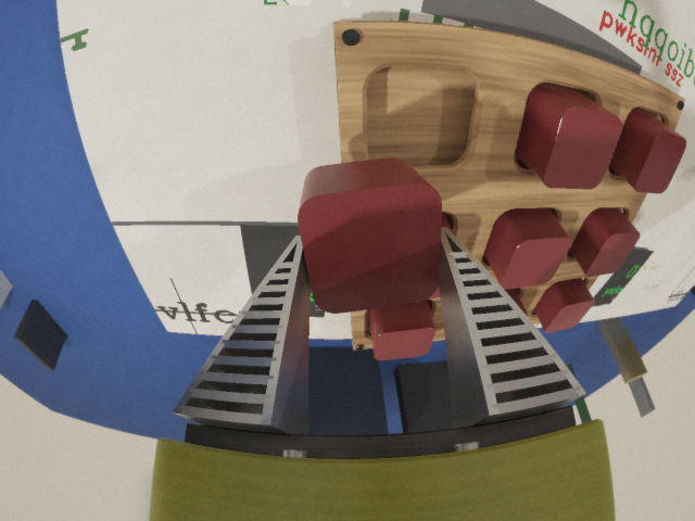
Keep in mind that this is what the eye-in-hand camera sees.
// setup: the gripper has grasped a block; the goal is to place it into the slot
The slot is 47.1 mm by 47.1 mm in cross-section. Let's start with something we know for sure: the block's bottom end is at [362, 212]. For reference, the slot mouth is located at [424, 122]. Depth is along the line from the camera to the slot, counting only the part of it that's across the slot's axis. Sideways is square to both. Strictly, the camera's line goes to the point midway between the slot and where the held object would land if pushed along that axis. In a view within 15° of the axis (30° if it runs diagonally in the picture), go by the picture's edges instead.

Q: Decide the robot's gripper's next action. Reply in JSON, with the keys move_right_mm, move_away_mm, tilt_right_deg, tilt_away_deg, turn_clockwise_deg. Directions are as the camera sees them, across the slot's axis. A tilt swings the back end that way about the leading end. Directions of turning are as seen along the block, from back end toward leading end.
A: {"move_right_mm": 36.8, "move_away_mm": -14.4, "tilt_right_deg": -6, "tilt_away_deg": 14, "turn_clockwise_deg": 3}
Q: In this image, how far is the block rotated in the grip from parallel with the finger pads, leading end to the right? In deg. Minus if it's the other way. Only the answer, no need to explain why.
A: -6
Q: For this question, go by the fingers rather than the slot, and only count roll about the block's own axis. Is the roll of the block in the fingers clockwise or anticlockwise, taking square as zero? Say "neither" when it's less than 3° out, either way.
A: neither
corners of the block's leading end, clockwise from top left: [301, 168], [411, 155], [413, 250], [318, 263]
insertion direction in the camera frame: [-0.07, -0.72, 0.69]
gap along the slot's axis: 23.6 mm
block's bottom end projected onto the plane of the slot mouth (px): [356, 180]
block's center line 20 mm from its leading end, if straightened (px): [368, 247]
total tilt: 15°
